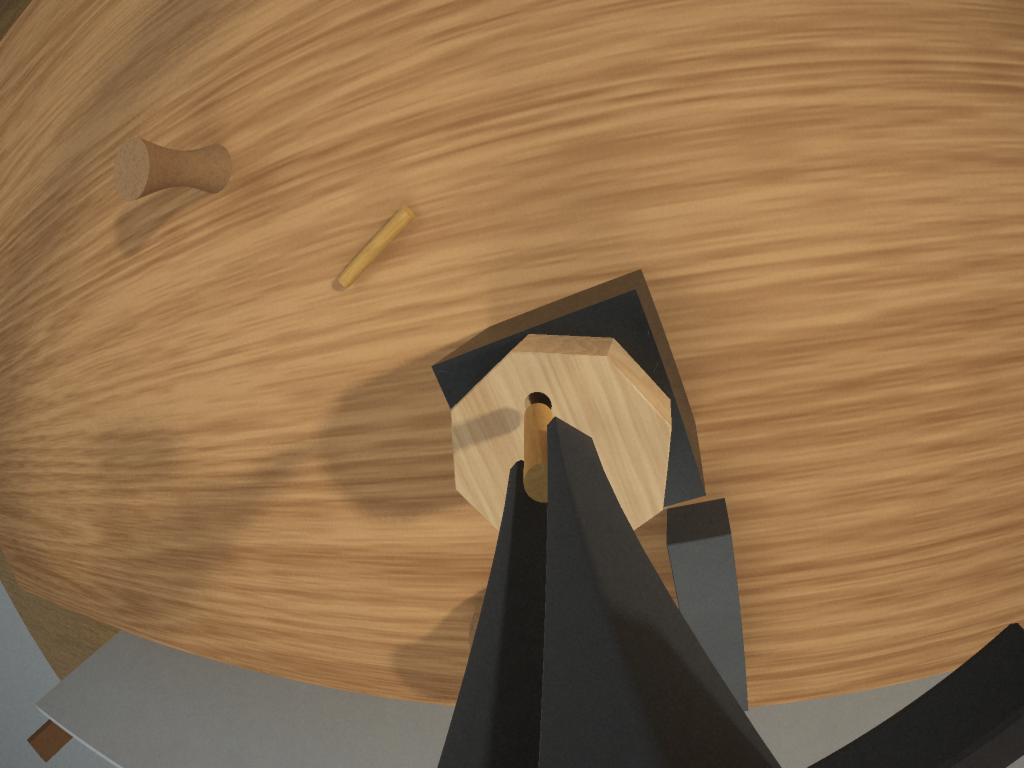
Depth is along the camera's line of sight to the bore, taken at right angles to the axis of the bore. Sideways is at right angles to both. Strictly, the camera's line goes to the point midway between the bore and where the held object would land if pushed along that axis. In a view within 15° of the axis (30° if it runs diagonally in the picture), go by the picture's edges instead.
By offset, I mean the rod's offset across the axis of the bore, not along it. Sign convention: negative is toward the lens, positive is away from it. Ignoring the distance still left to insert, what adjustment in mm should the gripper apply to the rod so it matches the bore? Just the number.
1
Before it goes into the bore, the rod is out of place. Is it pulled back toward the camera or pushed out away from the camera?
Pulled back
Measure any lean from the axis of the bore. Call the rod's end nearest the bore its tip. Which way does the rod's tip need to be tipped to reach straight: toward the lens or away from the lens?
Toward the lens, by 13°.
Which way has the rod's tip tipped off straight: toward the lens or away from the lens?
Away from the lens, by 13°.
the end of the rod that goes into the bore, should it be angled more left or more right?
right
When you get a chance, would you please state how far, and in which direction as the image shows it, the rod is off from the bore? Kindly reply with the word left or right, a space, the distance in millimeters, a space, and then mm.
right 2 mm
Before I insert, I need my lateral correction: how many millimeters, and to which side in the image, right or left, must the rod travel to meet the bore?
2 mm, left
